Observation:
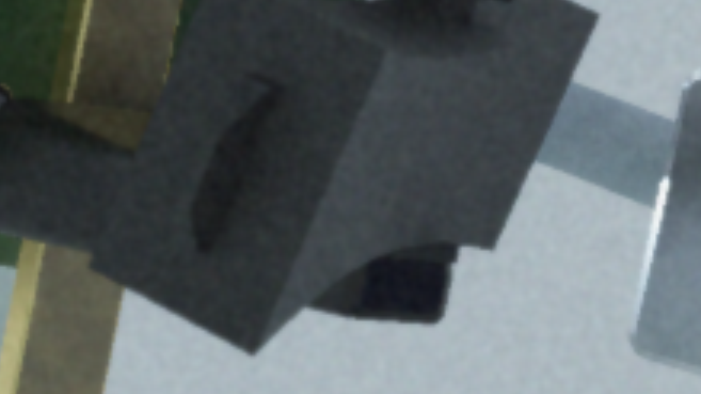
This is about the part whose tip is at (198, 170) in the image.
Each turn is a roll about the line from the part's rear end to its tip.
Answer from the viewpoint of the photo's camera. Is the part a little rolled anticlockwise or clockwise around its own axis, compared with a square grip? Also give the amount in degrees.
12.4° clockwise

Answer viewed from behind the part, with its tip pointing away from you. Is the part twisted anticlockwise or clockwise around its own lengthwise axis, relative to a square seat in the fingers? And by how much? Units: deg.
12.4° anticlockwise

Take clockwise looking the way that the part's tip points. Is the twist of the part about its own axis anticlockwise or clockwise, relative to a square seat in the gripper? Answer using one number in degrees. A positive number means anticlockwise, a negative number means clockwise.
12.4

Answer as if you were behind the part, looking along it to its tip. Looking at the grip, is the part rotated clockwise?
No

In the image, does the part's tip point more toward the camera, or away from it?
Toward
